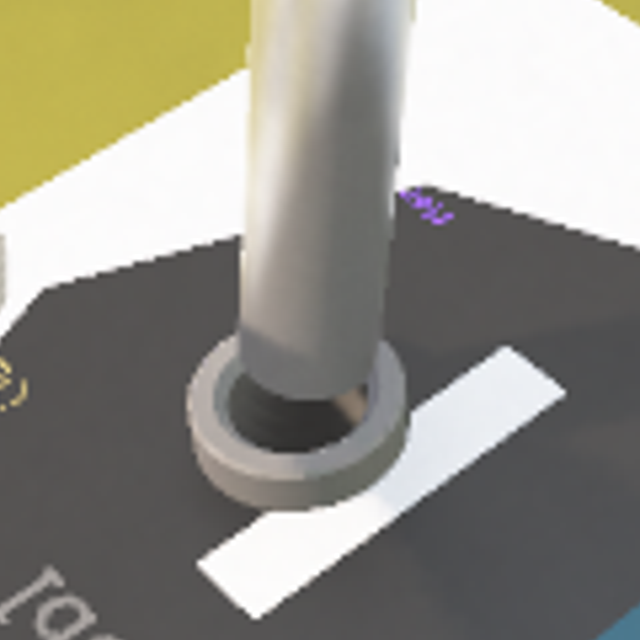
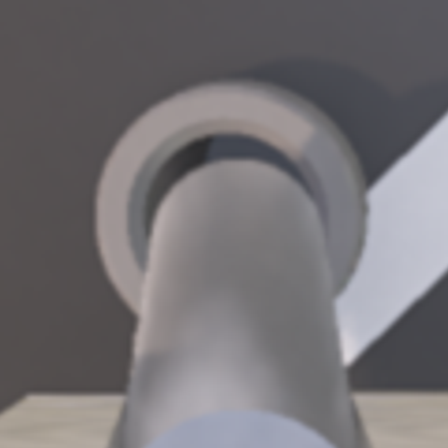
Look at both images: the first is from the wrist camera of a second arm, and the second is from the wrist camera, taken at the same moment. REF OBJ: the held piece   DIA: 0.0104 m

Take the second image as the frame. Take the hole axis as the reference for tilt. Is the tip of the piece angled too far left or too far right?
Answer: Too far left

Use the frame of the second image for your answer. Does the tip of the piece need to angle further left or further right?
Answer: Further right

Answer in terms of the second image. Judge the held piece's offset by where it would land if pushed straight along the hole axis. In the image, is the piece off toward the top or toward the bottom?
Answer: Bottom

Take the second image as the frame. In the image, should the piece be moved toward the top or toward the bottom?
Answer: Top

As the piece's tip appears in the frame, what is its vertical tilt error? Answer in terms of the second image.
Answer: Tip tilted up

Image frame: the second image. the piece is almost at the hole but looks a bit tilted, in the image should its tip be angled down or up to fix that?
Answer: its tip should be angled down.
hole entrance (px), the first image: [296, 390]
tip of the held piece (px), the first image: [308, 345]
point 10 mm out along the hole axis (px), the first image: [283, 300]
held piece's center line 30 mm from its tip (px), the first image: [330, 45]
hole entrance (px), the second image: [227, 220]
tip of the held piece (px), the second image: [238, 245]
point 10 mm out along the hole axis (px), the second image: [202, 242]
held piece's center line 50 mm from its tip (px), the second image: [239, 430]
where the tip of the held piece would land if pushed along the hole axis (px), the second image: [251, 232]
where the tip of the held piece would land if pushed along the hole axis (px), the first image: [315, 397]

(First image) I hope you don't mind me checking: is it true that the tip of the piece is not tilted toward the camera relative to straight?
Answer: Yes

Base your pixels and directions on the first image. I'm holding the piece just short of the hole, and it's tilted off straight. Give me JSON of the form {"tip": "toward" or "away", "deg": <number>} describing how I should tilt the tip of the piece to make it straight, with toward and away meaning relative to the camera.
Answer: {"tip": "toward", "deg": 4}

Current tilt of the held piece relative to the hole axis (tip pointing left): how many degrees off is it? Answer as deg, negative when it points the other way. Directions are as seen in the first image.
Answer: 8

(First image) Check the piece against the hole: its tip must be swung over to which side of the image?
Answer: Right

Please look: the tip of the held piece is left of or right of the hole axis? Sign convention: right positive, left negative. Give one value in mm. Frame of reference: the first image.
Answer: 1

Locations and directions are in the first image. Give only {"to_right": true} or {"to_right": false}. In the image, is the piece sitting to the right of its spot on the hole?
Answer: {"to_right": true}
